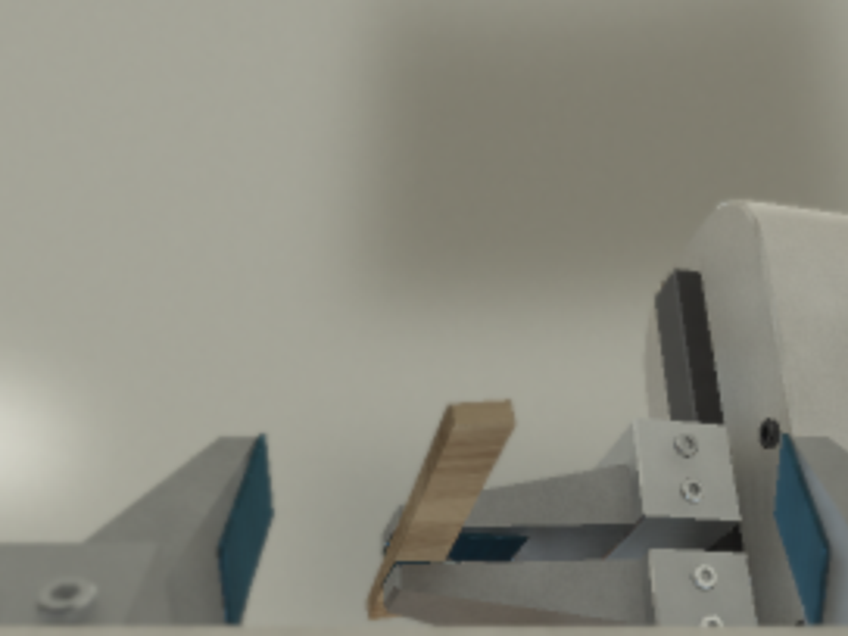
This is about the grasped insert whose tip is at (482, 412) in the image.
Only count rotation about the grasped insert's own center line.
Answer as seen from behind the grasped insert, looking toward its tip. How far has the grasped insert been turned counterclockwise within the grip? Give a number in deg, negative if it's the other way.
-8
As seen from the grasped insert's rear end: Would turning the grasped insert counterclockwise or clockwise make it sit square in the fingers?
Counterclockwise
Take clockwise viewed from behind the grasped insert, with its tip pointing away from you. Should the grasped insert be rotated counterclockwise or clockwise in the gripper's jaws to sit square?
Counterclockwise
